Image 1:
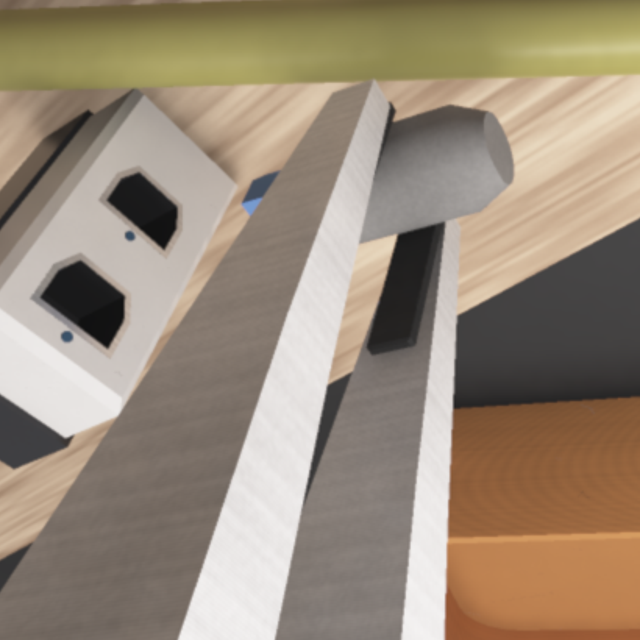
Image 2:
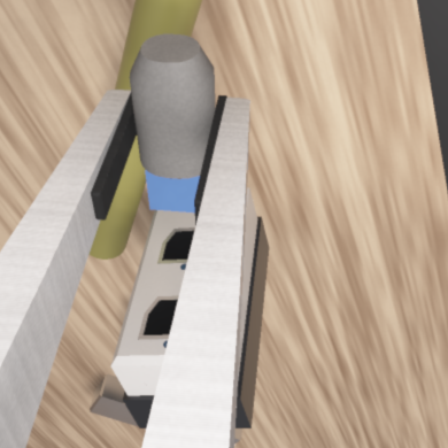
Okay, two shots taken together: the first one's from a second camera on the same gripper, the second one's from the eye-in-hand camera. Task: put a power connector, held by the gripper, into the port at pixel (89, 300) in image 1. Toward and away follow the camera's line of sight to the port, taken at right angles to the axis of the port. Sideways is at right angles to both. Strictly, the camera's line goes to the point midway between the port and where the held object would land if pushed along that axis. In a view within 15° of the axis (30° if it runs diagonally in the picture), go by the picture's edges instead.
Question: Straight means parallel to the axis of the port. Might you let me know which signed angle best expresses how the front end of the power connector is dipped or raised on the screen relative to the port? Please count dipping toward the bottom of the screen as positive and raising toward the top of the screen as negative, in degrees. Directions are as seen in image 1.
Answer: -9.5°
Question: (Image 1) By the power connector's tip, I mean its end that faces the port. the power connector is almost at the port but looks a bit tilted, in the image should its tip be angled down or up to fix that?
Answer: its tip should be angled down.
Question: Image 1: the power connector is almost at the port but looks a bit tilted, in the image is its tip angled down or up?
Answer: its tip is angled up.
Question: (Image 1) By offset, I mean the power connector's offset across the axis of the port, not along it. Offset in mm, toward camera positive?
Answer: -15.5 mm
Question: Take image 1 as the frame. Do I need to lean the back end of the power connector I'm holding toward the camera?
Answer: Yes.
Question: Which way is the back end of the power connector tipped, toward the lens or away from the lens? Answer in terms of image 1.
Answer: Away from the lens
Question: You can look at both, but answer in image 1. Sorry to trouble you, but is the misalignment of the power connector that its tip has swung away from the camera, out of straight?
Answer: No
